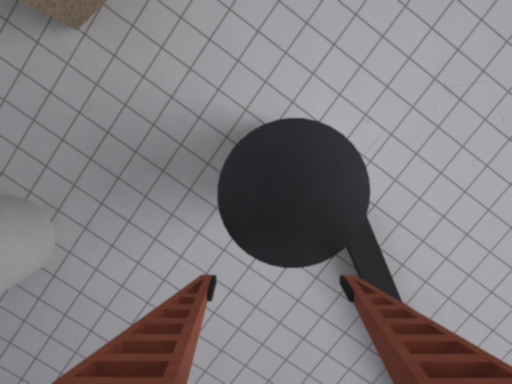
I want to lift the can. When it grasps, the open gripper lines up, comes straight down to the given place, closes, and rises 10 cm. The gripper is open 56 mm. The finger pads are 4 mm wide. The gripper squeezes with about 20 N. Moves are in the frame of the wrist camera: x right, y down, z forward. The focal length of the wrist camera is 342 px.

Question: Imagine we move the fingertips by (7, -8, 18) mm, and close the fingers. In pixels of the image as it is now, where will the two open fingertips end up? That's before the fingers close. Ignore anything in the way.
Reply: (235, 253) and (345, 253)

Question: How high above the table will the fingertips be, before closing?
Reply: 100 mm

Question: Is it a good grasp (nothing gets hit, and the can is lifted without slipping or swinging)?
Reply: No.
